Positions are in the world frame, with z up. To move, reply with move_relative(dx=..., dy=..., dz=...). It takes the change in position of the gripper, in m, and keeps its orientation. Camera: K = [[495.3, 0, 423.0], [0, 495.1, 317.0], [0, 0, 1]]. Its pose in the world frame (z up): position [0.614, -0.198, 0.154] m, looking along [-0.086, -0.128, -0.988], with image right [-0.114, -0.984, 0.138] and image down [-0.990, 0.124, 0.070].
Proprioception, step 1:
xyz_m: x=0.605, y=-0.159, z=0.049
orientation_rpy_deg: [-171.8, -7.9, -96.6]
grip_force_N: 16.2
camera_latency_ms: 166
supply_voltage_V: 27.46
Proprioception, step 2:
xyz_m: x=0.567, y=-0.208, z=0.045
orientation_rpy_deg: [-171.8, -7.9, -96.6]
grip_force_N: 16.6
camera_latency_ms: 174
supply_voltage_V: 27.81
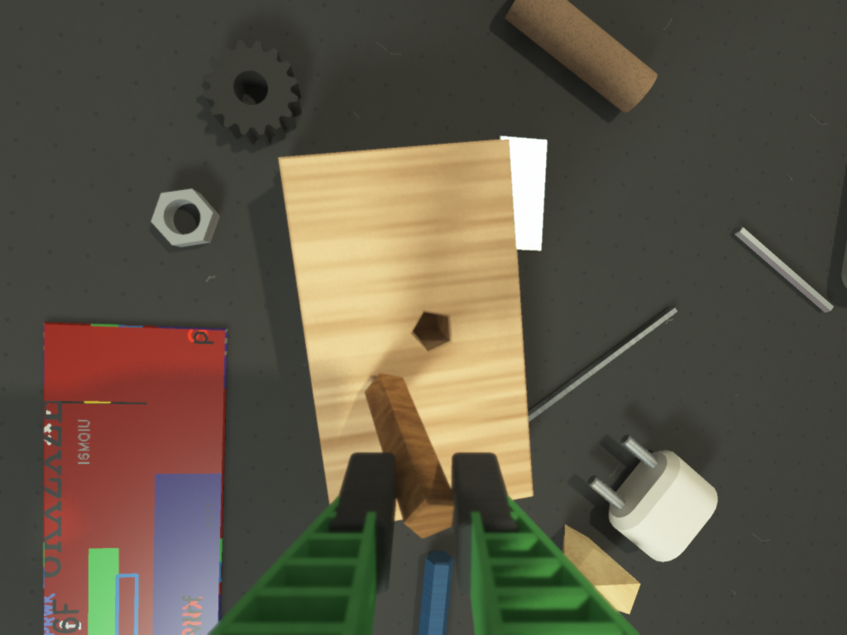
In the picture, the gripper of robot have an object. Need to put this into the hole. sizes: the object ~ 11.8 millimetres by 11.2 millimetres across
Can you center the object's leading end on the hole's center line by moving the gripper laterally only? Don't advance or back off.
move_relative(dx=0.014, dy=-0.016, dz=0.001)
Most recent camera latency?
174 ms
